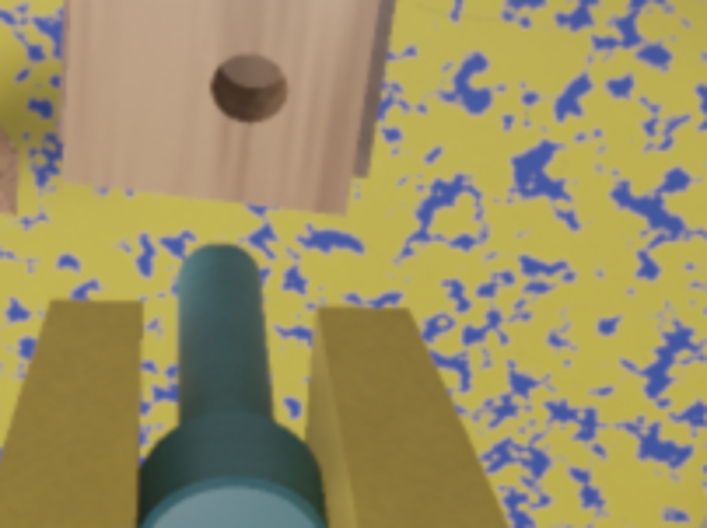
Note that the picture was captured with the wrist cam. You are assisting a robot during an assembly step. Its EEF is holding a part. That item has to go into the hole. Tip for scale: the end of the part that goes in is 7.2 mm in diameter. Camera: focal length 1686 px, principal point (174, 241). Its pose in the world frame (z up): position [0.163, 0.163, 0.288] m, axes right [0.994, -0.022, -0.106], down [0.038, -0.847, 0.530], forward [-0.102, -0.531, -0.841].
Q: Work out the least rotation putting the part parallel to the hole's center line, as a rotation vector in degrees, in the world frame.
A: [6, -6, 0]
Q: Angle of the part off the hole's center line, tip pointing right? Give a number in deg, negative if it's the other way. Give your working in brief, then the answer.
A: Tip at (219, 280)
30 mm back along its center line: (229, 484)
If it were straight, that would be at (182, 516)
The difference has a component of 40.9 px right
At about 14.46 px/mm, that's 40.9 / 14.46 = 2.8 mm
Its rear end leans asin(2.8 / 30) = 5° that way, so its tip points left
So: -5
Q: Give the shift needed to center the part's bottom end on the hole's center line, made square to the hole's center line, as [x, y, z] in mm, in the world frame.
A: [0.1, -0.1, 0.0]
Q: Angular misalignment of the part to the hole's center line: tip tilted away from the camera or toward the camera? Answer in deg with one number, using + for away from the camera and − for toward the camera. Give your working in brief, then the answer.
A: If it were straight, the part would be seen about 34° from end-on
It's seen about 28° from end-on
Its rear end leans 34 - 28 = 6° toward the camera, so its tip points away from the camera
So: 6
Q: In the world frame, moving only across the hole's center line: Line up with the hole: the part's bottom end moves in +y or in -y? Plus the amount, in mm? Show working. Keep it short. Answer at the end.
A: Move right ≈ 0.1 mm, along [0.99, -0.13, 0.00]
Move away from the camera ≈ 0.1 mm, along [-0.13, -0.99, 0.00]
y: 0.1 × -0.13 + 0.1 × -0.99 = -0.1 mm
So: 0.1 mm -y
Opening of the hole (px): (249, 88)
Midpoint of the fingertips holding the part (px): (224, 390)
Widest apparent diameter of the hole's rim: 78 px
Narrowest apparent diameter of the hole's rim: 69 px
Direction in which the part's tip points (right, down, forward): [0.00, -0.45, 0.89]
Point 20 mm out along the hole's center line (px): (234, 187)
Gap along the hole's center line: 35.8 mm
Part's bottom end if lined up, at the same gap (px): (219, 281)
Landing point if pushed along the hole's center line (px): (248, 88)
